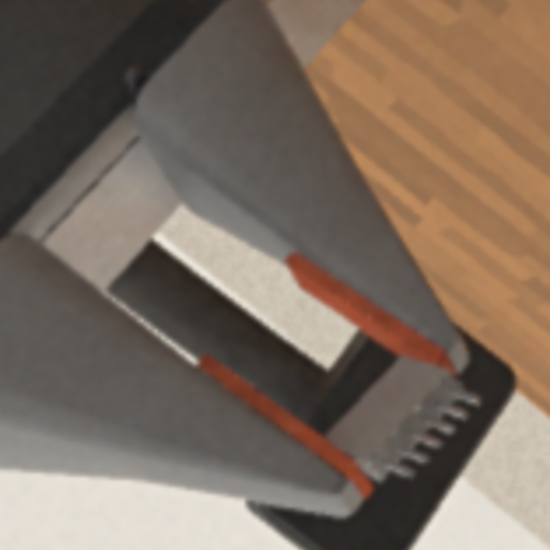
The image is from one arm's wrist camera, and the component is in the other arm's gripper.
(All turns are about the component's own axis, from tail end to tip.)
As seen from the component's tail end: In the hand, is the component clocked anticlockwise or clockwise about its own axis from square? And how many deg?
anticlockwise, 6°
